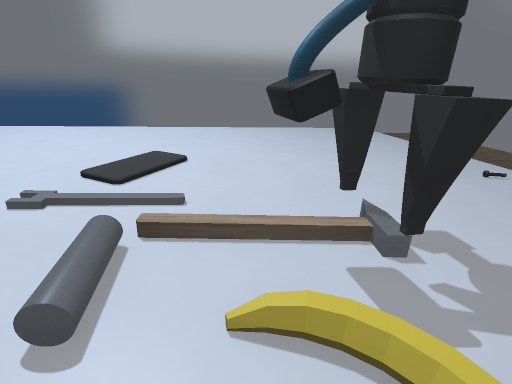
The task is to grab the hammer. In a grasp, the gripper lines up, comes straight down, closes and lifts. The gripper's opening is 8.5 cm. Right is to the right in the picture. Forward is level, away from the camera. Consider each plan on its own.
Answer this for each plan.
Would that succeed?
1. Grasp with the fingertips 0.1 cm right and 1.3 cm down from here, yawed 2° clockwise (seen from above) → No
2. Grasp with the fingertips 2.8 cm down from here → Yes
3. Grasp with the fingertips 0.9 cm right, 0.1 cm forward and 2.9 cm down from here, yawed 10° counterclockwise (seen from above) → Yes
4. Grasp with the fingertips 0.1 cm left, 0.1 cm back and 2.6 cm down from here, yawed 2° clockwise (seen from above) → Yes
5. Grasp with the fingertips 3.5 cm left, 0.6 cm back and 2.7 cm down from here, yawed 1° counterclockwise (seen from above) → Yes
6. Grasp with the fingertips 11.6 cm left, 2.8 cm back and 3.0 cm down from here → No
